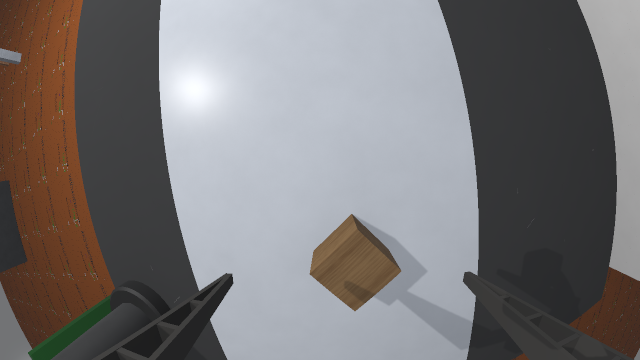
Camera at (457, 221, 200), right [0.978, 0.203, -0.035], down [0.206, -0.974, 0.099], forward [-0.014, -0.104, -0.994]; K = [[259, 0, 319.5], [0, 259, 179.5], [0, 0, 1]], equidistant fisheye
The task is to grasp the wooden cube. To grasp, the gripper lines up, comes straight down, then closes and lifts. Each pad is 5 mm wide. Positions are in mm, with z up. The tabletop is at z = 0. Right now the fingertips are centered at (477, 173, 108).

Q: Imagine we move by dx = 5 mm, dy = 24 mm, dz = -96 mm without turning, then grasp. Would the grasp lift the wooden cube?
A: No.
